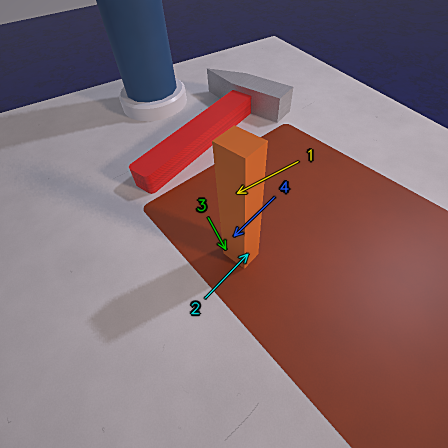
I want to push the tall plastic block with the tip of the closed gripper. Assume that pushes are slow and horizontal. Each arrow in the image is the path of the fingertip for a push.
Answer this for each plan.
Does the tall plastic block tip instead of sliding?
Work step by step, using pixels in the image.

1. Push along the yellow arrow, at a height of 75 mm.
Center of mass: (240, 210)
Path: (298, 161) to (237, 193)
The push is 75 mm up, and the edge of the base is 10 mm past the center of mass.
Tipping takes table friction over about 0.1, and most tables have more.
Answer: Yes.
